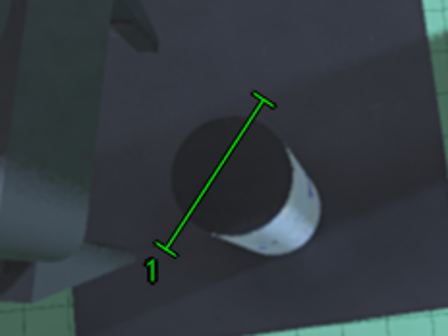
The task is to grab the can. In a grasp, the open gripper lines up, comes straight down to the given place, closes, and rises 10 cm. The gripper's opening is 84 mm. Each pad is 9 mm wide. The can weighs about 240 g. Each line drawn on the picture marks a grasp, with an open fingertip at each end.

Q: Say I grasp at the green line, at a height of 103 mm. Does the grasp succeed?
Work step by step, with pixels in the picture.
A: Open fingertips: (166, 249) and (263, 99)
Way in: clear.
The fingers overlap it by 31 mm from their tips.
Width at the pads: 47 mm
Once gripped, the pads press on it about 25° from head-on.
Weight: about 240 g
Center of mass: (257, 195), 15 mm horizontally from the middle of where it's gripped
The pads can hold that.
Answer: Yes.
